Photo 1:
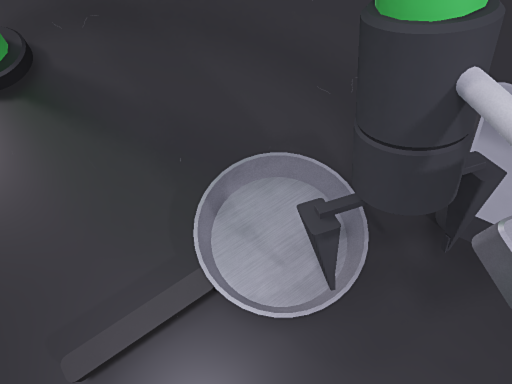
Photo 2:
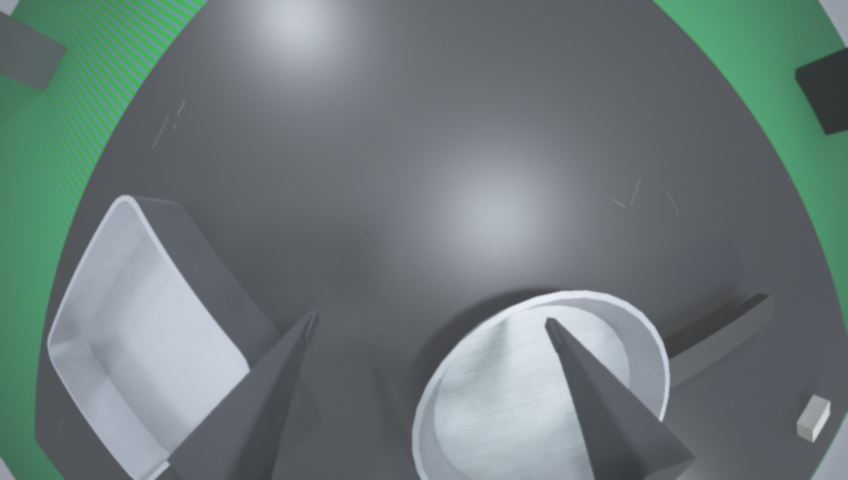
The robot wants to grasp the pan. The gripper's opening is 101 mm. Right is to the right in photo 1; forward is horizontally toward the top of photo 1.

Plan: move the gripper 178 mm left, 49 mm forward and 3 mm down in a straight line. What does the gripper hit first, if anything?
Nothing
